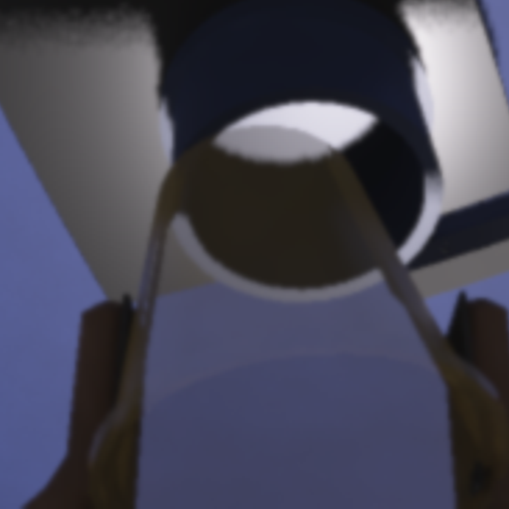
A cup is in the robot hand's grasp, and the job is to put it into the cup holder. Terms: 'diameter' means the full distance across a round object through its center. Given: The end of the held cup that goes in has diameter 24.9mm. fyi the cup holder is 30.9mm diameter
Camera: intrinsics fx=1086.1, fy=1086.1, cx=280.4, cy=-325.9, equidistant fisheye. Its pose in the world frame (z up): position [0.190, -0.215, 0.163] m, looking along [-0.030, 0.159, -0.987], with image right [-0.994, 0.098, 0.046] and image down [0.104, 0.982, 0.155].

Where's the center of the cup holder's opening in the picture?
(306, 202)

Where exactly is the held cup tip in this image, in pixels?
(258, 207)

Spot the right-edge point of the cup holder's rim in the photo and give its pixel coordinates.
(426, 190)

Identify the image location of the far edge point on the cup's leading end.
(265, 281)

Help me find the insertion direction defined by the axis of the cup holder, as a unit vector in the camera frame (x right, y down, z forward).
[-0.05, -0.16, 0.99]

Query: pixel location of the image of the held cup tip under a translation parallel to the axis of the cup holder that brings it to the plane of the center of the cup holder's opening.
(257, 183)

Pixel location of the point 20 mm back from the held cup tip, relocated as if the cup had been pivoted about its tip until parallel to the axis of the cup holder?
(264, 314)

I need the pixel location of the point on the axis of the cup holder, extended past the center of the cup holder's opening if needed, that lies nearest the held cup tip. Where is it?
(309, 227)

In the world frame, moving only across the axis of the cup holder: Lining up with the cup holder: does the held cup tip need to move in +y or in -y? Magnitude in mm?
+y, 3.9 mm

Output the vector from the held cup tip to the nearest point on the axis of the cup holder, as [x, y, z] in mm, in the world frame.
[-5.9, 3.9, 0.0]

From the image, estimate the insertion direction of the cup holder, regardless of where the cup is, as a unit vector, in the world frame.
[0.00, 0.00, -1.00]

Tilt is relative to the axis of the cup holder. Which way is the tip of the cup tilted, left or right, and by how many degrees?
Left, 3 degrees

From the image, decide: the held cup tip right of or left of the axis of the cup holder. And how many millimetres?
Left, 6.0 mm

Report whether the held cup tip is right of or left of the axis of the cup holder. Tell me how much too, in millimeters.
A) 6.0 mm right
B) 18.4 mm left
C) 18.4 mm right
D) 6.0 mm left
D

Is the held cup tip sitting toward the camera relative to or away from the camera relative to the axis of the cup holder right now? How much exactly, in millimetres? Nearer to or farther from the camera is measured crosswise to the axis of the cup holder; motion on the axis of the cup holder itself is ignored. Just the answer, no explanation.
Toward, 3.8 mm

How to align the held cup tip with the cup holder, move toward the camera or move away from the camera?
Away

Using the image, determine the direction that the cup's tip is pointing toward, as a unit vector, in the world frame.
[0.06, -0.01, -1.00]

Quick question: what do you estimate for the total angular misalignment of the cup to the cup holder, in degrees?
4 deg
